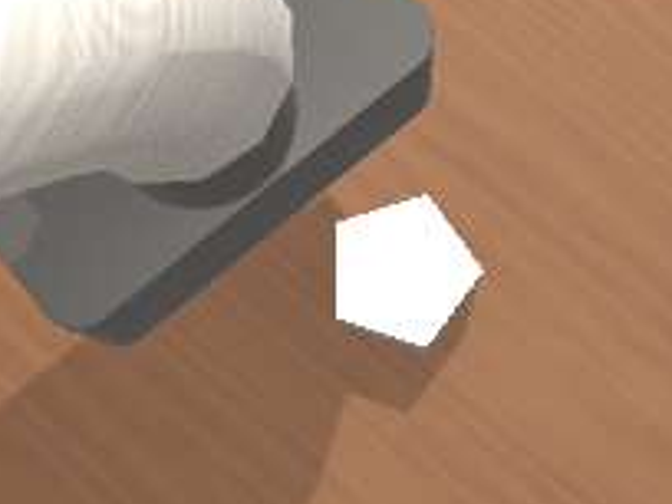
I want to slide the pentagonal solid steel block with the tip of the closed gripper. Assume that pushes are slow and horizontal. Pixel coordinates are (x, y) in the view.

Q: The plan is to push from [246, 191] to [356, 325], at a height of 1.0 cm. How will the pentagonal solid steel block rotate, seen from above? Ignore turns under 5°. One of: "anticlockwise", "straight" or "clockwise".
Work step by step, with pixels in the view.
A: In the view, it goes mostly down.
The center of mass is at [402, 274].
The push's line passes left of the center of mass.
Pushing down, left of the center of mass, turns it counterclockwise.
Answer: anticlockwise
